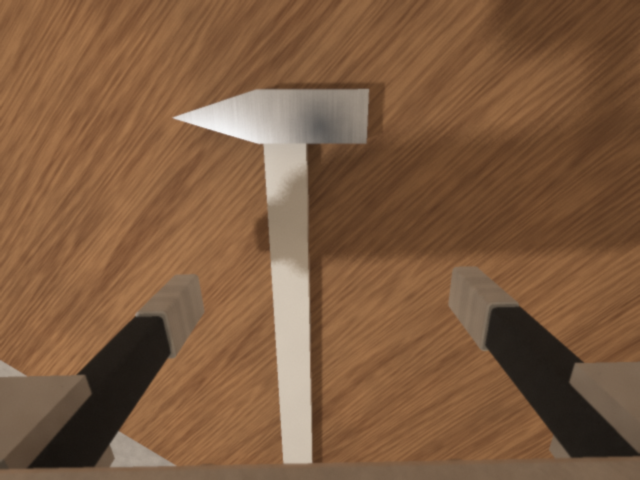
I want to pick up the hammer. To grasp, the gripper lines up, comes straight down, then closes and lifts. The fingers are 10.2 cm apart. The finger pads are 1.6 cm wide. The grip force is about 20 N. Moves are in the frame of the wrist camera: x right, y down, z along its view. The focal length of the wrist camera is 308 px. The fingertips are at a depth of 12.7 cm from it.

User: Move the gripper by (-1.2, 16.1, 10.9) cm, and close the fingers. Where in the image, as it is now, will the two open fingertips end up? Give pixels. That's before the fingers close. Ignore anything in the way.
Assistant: (240, 479) and (373, 477)

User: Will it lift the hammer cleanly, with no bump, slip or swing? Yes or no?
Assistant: No

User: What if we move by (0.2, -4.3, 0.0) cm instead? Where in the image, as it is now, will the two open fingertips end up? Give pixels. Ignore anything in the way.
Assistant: (206, 188) and (454, 181)

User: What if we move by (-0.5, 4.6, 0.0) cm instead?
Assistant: (190, 404) and (438, 398)
